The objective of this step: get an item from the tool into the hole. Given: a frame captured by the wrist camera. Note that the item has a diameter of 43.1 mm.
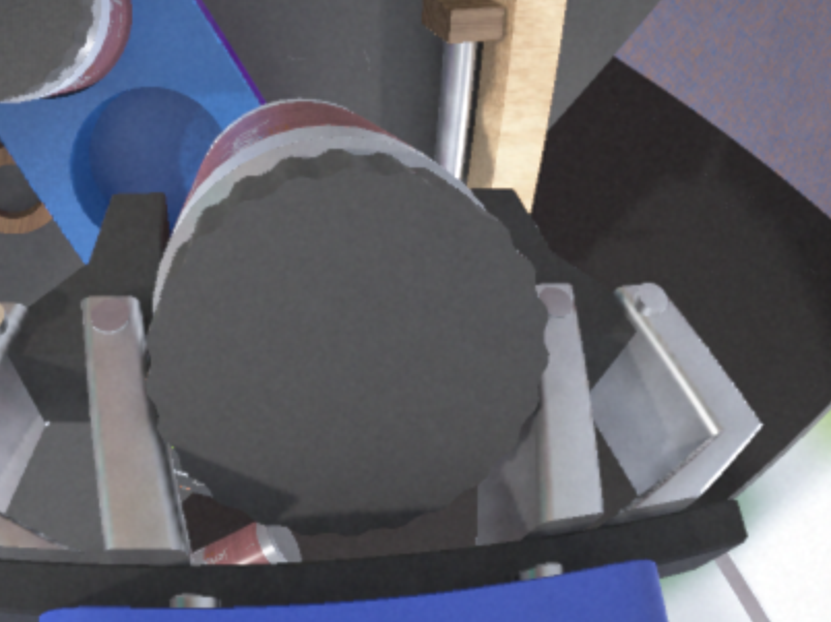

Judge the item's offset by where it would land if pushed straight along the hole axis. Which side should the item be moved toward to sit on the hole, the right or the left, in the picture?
left

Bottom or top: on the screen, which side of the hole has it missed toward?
top
